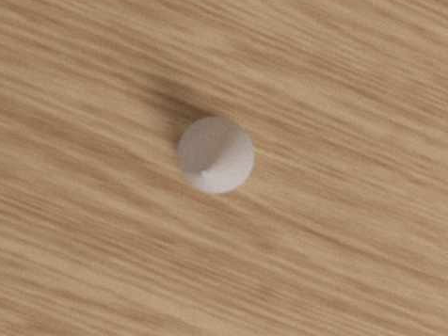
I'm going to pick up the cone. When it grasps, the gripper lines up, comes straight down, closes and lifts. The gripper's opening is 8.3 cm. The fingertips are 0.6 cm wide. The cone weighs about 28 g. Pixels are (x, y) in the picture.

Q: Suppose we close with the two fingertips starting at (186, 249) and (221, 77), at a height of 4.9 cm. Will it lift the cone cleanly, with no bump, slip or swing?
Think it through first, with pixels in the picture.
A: Way in: clear.
The fingers overlap it by 1.6 cm from their tips.
Width at the pads: 1.1 cm
Once gripped, the pads press on it about 15° from head-on.
Weight: about 28 g
Center of mass: (213, 159), 0.2 cm horizontally from the middle of where it's gripped
The pads can hold that.
Answer: Yes.
